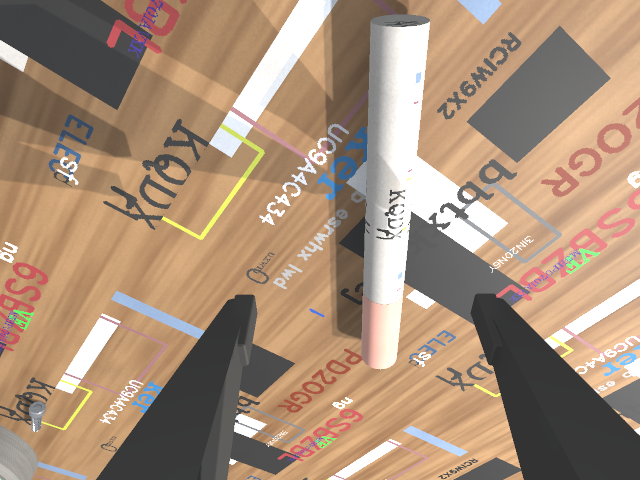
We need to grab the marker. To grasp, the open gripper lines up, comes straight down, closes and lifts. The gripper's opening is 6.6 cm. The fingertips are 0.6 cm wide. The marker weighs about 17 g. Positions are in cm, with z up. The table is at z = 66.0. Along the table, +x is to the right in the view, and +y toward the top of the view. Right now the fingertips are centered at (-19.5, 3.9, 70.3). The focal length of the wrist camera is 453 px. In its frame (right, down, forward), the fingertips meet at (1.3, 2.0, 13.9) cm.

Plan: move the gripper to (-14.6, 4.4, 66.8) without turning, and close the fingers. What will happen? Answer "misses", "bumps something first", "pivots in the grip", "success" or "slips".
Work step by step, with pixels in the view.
Open fingertips: (402, 226) and (587, 225)
Their height above the table: 0.8 cm
Way in: a finger hits the marker at (388, 247).
Answer: bumps something first

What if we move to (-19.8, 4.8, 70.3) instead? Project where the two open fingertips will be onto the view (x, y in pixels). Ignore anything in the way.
(244, 282) and (468, 280)

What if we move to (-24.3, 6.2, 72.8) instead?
(30, 307) and (309, 306)

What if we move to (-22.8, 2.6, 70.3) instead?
(157, 332) and (359, 332)

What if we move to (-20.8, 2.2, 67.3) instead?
(235, 279) and (407, 278)
